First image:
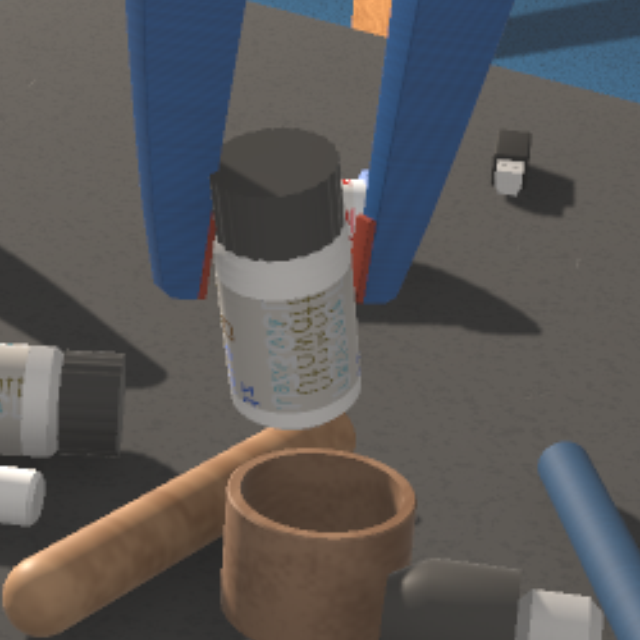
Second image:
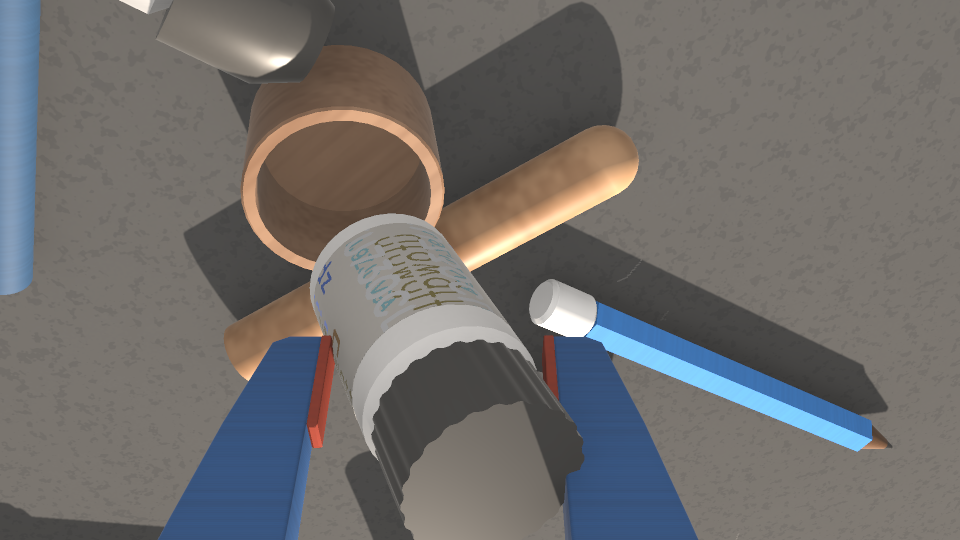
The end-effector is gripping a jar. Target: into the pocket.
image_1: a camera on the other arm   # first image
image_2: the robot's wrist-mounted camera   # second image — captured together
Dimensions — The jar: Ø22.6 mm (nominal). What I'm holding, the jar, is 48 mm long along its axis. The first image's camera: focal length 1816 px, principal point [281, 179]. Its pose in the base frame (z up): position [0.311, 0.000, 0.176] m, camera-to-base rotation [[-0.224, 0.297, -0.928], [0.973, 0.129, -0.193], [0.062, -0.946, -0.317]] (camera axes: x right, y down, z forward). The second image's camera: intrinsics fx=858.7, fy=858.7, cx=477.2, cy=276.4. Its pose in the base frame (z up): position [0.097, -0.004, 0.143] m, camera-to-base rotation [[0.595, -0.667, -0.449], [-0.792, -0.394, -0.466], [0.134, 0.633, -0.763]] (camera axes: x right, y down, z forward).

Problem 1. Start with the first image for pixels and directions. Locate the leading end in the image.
[296, 395]
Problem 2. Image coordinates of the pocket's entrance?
[322, 491]
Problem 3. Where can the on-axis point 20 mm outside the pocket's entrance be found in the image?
[330, 387]
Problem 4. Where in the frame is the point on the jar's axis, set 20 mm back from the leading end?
[287, 301]
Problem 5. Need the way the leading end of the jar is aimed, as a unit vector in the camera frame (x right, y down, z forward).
[0.08, 0.85, 0.53]
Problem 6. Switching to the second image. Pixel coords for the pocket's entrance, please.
[344, 197]
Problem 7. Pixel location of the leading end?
[380, 275]
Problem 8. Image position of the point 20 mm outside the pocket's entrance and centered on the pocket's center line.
[346, 273]
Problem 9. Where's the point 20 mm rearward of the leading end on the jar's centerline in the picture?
[419, 345]
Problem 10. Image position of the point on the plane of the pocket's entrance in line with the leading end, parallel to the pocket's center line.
[375, 207]
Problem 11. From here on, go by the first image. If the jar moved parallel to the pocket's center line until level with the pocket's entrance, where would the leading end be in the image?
[290, 488]
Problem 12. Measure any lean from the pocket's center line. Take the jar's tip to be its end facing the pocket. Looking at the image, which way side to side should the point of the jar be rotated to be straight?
Left
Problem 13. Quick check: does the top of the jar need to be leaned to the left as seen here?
No.
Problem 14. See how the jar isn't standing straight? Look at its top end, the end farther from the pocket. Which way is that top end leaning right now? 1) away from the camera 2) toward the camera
2
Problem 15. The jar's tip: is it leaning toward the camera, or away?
away
